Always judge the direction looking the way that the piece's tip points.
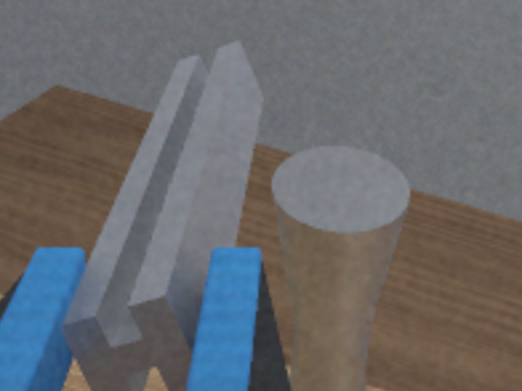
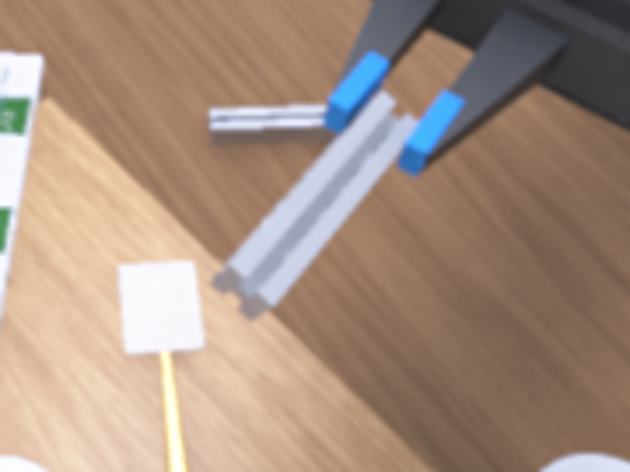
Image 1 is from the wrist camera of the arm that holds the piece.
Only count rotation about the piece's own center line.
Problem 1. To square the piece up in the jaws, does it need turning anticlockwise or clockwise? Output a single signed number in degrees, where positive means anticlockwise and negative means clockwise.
-19.7
